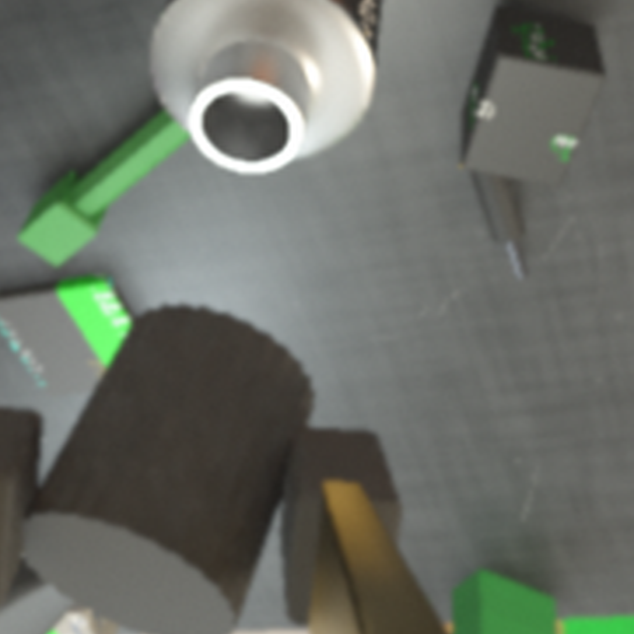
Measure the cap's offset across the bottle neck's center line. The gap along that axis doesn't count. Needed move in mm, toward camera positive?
-2 mm
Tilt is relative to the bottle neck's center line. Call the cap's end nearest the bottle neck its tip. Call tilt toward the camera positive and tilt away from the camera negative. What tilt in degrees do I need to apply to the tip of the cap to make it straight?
-6°
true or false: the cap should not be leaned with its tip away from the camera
false
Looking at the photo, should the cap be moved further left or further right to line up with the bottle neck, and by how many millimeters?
Further left, 5 mm
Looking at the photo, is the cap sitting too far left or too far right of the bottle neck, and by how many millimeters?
Too far right, 5 mm
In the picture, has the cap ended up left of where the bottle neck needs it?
No
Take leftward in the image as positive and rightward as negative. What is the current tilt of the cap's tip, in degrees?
-10°
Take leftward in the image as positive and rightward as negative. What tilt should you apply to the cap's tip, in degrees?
10°
